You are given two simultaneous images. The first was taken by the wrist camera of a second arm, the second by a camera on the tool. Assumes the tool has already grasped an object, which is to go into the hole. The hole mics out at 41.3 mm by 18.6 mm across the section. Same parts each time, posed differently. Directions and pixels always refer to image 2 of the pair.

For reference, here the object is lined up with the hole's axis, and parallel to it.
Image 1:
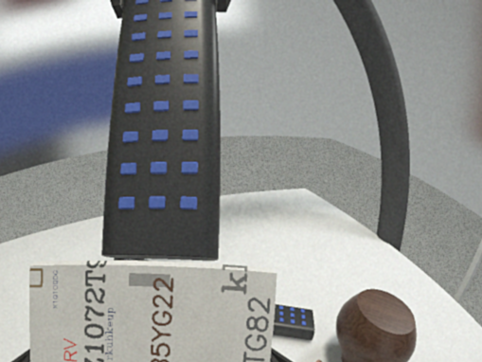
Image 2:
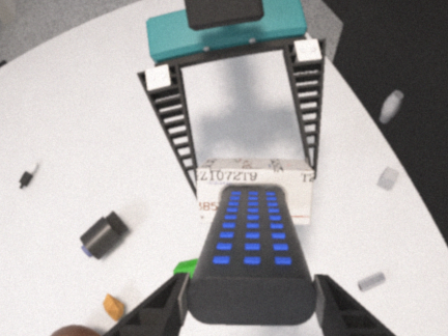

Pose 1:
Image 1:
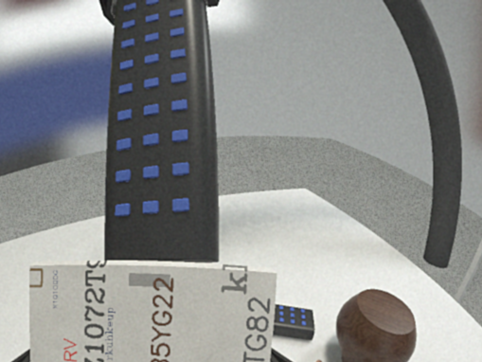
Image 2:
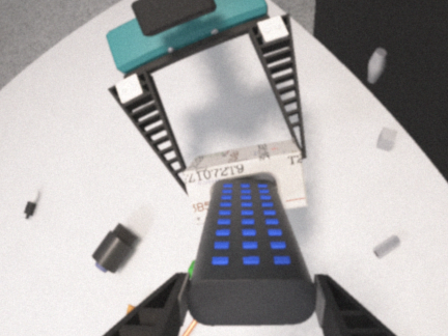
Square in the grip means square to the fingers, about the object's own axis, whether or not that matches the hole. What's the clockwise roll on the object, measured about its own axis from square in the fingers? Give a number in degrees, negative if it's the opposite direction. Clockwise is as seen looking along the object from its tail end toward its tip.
0

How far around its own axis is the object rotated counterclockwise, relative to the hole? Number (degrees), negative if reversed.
-11
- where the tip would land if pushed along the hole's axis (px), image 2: (244, 192)
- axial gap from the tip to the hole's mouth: 1 mm

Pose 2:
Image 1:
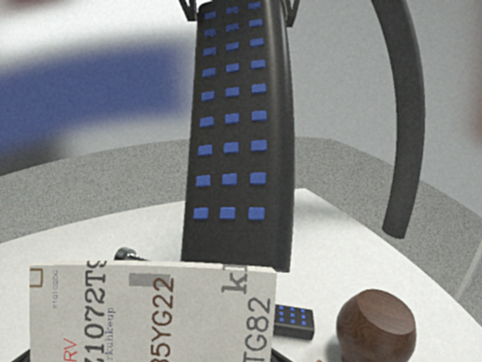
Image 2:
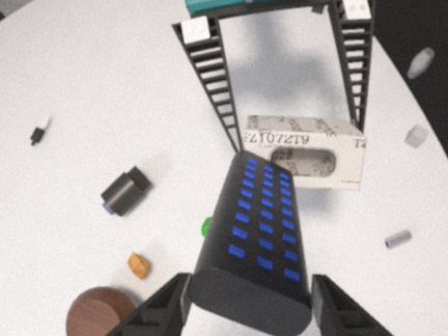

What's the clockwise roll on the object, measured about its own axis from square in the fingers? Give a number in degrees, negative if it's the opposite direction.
25

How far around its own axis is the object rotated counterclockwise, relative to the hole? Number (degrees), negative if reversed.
-25
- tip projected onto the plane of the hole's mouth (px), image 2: (262, 171)
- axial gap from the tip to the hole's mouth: 1 mm

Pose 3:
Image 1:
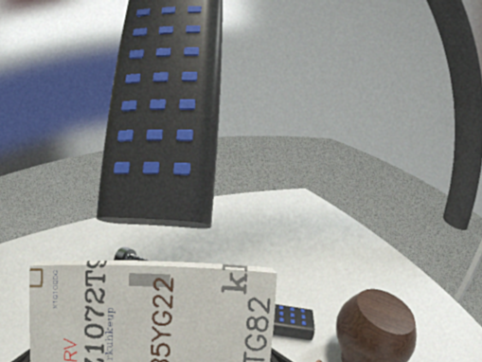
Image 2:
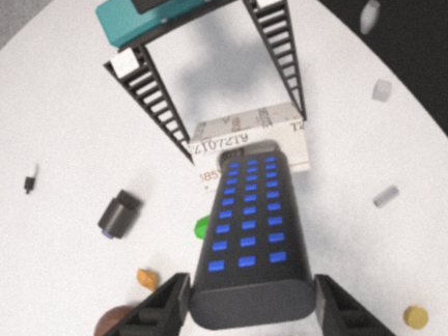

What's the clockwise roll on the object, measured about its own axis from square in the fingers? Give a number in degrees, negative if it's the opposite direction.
-11

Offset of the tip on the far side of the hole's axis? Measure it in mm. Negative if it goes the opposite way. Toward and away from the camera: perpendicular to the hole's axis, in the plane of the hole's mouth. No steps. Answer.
0

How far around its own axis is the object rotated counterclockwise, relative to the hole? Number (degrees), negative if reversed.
-3
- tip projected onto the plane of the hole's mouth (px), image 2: (254, 158)
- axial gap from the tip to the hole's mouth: 15 mm

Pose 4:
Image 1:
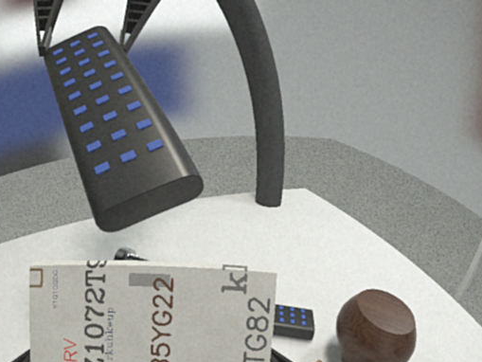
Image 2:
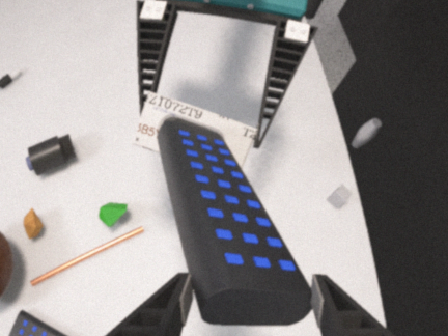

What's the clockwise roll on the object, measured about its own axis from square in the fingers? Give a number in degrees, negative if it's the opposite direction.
25

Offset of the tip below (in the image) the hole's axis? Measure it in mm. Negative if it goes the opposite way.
1

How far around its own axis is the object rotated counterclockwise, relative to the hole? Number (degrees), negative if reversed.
0
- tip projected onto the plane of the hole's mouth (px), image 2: (195, 138)
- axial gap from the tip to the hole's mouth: 21 mm

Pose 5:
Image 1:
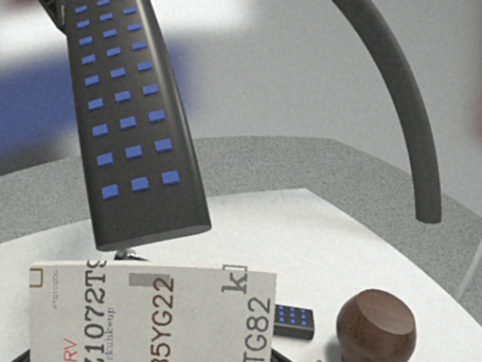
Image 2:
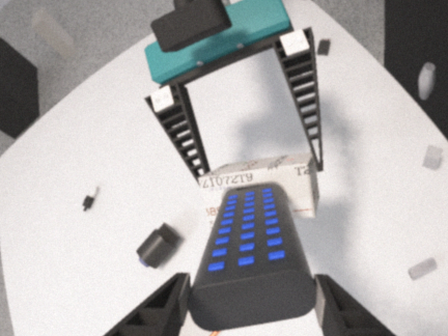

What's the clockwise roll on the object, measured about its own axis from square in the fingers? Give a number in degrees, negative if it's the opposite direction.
-12

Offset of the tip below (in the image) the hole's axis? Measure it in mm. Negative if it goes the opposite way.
-2

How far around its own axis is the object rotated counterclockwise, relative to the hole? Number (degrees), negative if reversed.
1
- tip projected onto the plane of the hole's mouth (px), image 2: (256, 197)
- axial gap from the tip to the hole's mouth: 9 mm
